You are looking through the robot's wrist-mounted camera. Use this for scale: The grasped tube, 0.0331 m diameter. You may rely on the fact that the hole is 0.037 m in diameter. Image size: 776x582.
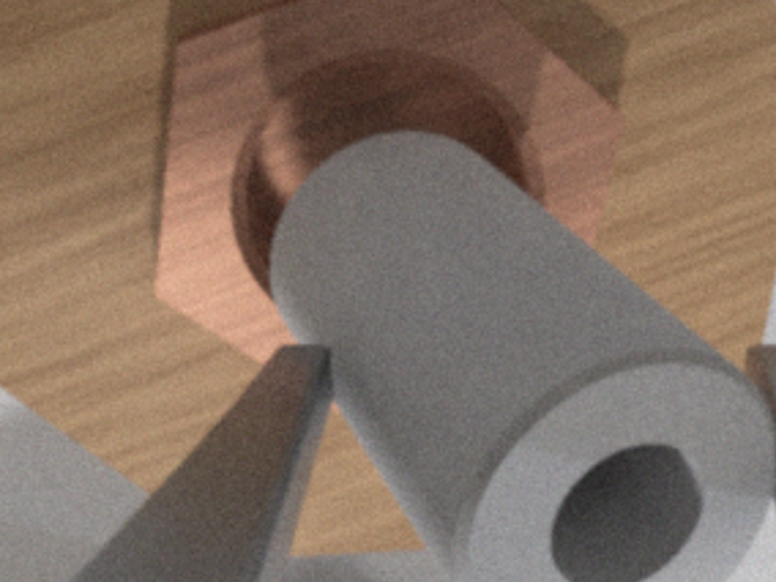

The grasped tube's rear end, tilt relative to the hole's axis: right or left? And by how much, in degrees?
12.5° right

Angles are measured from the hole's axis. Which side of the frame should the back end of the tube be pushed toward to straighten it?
Left

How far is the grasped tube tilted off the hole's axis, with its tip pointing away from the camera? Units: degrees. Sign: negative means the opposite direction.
-3.1

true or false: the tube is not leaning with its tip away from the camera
true

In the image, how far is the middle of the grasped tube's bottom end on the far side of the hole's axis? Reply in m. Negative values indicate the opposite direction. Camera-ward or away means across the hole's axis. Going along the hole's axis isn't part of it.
0.0039

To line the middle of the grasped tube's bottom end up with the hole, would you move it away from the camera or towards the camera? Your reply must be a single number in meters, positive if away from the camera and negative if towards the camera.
-0.0039

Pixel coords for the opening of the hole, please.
(391, 206)

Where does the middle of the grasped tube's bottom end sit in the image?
(398, 258)

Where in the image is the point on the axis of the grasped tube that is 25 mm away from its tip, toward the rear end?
(473, 343)

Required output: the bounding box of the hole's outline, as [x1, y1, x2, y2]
[246, 65, 529, 333]

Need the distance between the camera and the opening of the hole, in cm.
16.8 cm

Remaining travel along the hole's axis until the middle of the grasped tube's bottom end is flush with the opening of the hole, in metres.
0.0074 m

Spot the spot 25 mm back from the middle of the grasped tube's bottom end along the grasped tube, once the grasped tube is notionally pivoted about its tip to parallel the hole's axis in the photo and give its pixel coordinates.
(424, 349)

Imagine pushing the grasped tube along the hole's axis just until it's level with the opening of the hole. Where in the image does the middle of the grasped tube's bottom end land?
(391, 235)

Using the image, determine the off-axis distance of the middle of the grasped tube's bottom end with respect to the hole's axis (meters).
0.0041

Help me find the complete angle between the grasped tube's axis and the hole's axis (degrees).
12.8
